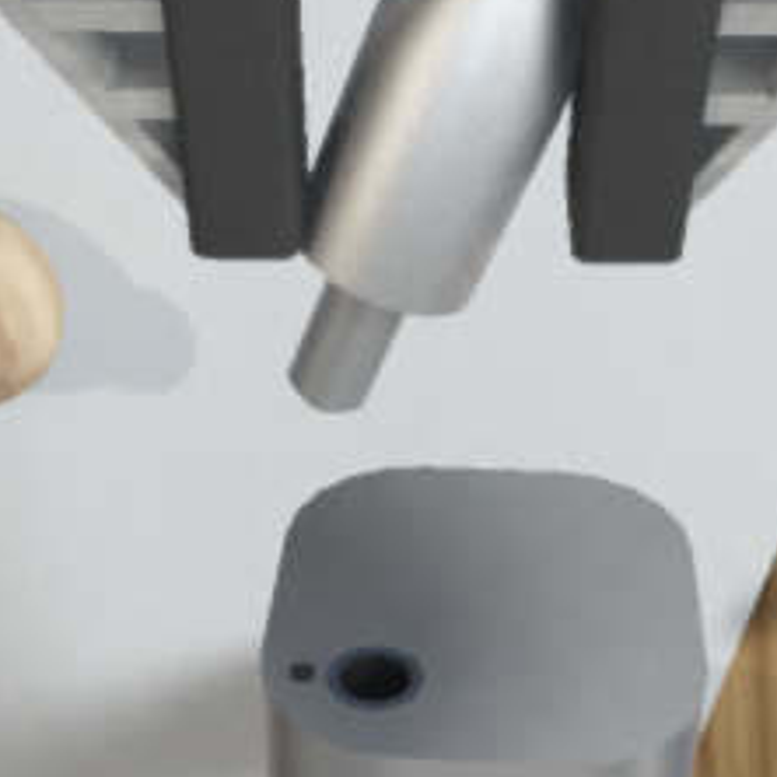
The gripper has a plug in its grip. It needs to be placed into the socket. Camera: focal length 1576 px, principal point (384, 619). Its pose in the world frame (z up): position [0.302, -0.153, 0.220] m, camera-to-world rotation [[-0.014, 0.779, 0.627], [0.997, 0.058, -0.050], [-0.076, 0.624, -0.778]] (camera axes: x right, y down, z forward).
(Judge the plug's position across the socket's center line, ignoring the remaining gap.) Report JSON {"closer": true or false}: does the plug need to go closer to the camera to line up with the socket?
{"closer": false}
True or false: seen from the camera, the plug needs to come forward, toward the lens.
False
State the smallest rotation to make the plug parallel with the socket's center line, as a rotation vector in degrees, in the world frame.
[0, -2, 22]
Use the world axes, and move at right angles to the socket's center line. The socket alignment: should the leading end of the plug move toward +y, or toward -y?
+y
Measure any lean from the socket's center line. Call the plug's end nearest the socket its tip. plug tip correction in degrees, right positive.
22
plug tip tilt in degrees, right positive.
-22
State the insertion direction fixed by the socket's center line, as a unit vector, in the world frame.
[1.00, 0.02, 0.00]
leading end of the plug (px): (322, 394)
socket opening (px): (375, 678)
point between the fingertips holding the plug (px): (435, 217)
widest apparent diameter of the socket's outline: 73 px
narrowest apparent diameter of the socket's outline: 48 px
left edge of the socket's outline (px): (338, 678)
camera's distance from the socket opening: 12.2 cm
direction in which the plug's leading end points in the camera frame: [-0.37, 0.69, 0.62]
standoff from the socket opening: 26.2 mm
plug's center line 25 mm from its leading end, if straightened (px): (310, 9)
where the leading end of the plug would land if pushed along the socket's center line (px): (331, 691)
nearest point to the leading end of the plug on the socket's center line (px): (372, 382)
